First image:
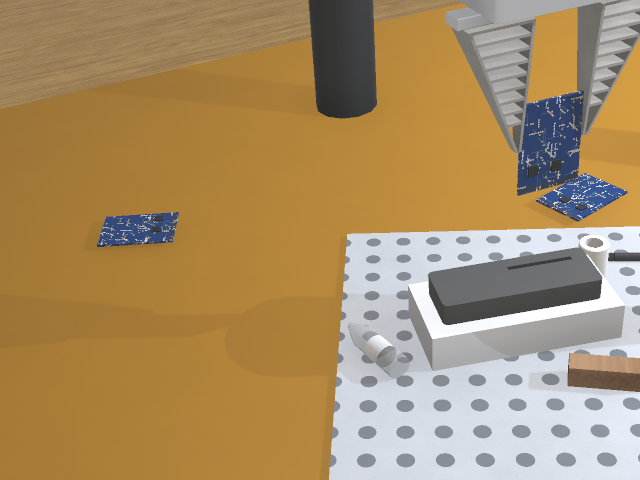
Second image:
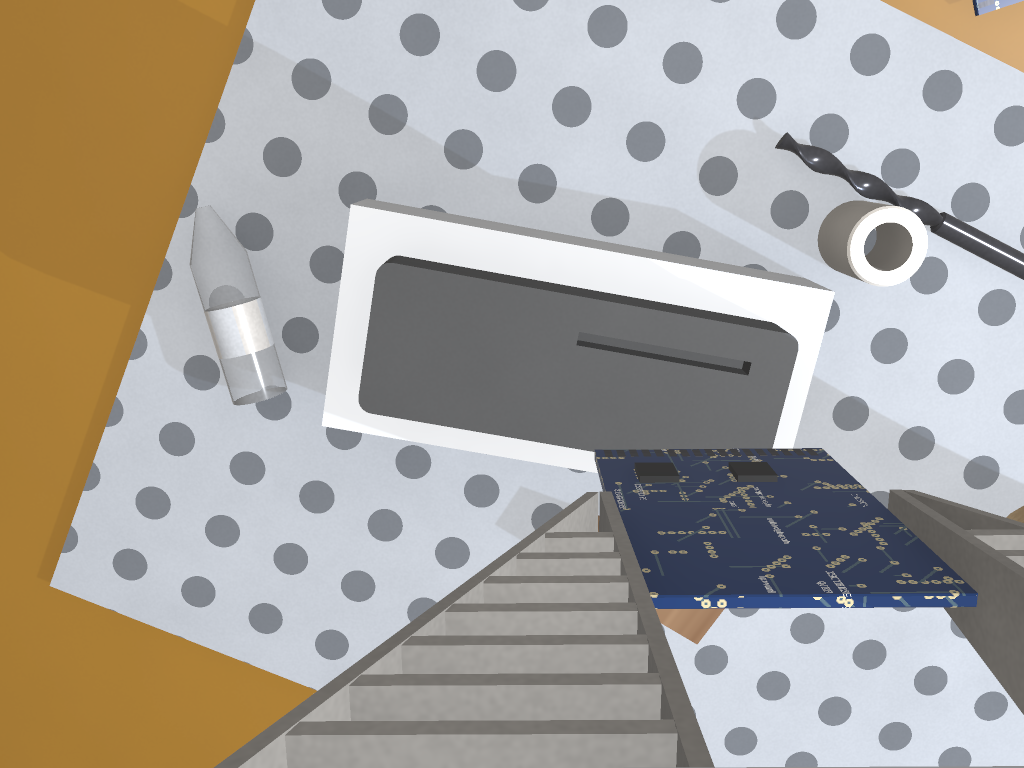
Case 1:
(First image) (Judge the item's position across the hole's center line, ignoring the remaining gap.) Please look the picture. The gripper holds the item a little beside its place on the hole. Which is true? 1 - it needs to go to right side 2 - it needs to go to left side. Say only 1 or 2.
2
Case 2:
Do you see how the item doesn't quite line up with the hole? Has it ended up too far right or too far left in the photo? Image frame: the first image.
It's ended up too far right.
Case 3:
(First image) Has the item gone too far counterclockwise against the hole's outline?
Yes
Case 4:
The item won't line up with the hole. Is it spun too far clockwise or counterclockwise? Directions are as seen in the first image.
It's spun 11° too far counterclockwise.
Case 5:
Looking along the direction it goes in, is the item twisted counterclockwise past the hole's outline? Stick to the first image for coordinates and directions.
Yes.
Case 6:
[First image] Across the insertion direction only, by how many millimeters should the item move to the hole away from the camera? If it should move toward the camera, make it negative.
+4.3 mm
